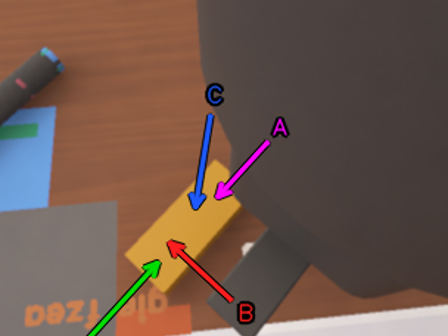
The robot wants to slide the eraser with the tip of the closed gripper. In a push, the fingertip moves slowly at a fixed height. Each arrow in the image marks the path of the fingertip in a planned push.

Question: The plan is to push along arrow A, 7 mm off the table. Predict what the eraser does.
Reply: It slides along with almost no turn.
